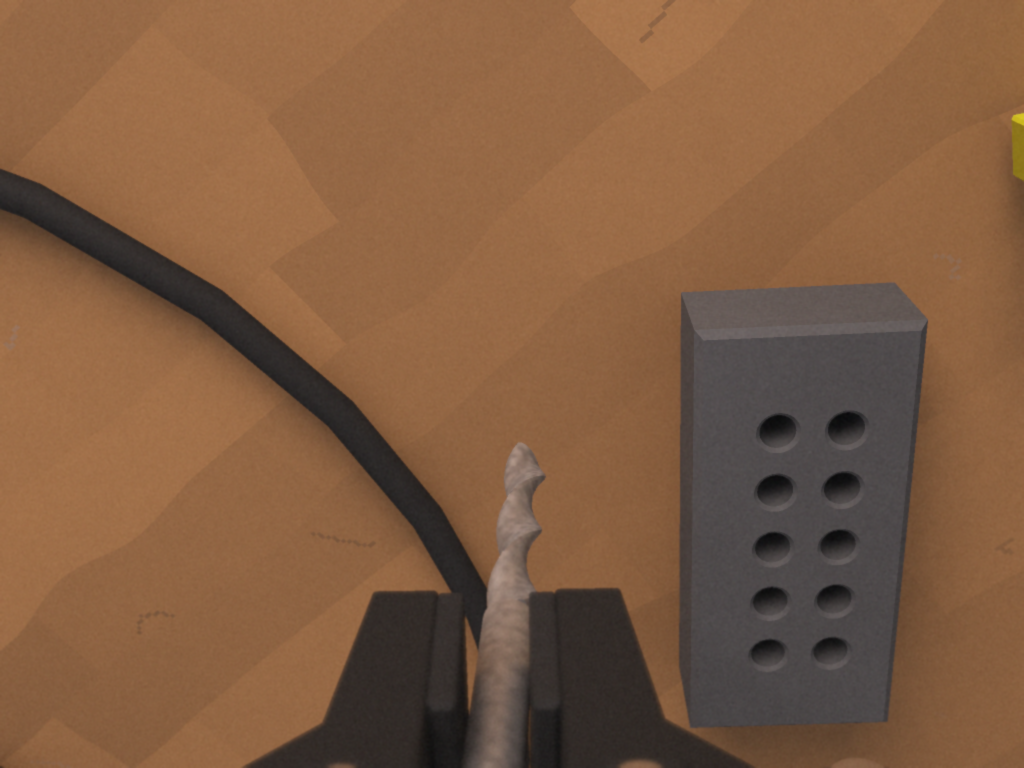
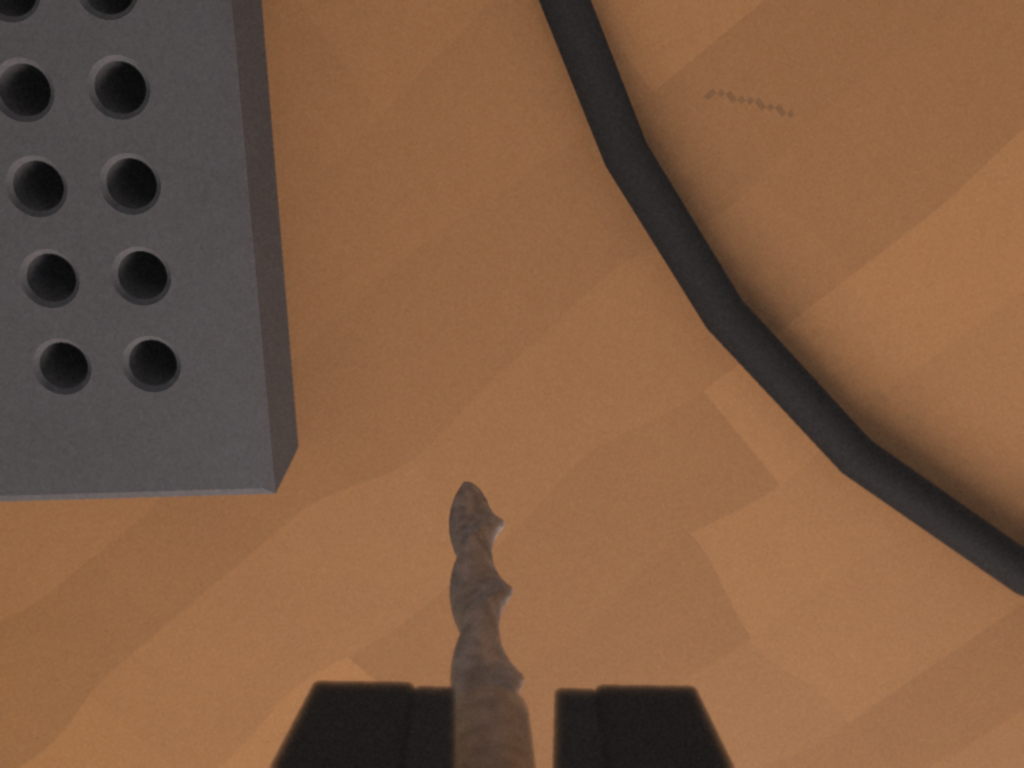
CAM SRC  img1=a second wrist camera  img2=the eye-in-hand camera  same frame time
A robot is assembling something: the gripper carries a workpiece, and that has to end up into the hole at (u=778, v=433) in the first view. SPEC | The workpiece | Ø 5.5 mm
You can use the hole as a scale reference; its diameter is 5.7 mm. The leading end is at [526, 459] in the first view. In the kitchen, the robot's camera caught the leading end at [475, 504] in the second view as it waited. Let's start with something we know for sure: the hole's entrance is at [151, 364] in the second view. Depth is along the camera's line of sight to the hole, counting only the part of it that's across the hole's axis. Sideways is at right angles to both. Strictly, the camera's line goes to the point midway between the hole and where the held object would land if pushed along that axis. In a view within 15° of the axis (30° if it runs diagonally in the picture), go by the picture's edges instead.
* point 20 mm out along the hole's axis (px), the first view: [806, 497]
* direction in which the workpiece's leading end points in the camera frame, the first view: [0.06, -0.39, 0.92]
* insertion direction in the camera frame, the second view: [-0.02, -0.28, 0.96]
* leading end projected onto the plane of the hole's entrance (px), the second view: [478, 430]
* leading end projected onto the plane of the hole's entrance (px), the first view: [528, 388]
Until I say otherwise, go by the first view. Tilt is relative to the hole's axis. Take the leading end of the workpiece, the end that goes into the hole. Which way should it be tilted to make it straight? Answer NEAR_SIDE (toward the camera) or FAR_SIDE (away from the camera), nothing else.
NEAR_SIDE
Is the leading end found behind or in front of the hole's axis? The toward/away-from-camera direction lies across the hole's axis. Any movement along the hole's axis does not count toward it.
in front
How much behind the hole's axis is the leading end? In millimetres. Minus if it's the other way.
-17
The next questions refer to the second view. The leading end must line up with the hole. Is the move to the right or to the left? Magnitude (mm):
left, 38 mm
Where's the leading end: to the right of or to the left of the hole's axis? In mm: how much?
right, 38 mm
